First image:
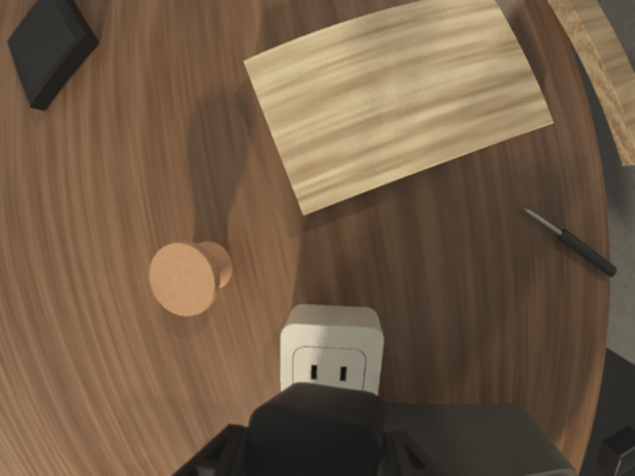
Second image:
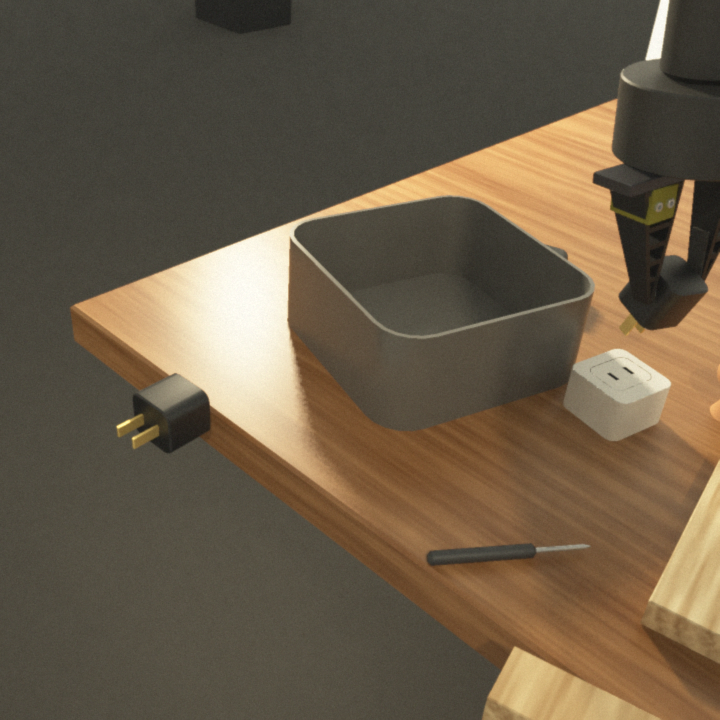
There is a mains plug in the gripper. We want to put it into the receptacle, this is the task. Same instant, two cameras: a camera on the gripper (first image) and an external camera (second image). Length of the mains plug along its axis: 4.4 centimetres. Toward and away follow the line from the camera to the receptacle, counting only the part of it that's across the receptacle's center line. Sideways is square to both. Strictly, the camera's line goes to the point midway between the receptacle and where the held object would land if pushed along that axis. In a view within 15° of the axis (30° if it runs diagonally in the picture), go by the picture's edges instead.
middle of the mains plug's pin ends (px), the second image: (630, 330)
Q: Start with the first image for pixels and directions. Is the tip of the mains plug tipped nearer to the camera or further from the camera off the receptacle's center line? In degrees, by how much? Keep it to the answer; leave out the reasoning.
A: 18.3° further
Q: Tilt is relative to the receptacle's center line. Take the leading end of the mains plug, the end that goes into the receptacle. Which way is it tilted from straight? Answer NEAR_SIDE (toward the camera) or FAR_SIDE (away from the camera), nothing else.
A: FAR_SIDE
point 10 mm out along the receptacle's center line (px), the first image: (327, 384)
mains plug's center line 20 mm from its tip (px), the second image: (651, 305)
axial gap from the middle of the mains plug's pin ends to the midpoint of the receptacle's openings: 32 mm
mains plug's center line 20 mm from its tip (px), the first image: (327, 433)
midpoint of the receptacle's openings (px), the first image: (328, 373)
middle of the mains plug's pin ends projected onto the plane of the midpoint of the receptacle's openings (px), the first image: (339, 371)
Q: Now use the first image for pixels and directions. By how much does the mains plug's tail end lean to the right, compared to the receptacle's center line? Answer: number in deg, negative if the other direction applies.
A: -8.7
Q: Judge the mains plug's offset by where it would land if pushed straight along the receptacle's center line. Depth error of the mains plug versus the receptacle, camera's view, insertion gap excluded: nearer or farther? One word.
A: nearer
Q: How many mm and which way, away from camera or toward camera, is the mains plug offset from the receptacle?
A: 1 mm toward the camera.
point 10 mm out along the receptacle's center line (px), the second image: (625, 359)
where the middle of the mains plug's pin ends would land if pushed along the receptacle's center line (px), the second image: (616, 376)
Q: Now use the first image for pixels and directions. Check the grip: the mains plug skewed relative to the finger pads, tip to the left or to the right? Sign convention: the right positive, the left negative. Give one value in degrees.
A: +11.4
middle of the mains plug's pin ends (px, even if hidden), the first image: (338, 413)
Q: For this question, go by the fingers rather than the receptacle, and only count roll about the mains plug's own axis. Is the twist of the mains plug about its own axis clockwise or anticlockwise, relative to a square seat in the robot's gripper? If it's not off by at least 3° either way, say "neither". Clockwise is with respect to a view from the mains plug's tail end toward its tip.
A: clockwise
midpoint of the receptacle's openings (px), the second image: (620, 373)
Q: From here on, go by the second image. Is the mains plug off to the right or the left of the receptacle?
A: It's off to the left.
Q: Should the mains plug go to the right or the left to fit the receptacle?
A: It should go to the right.
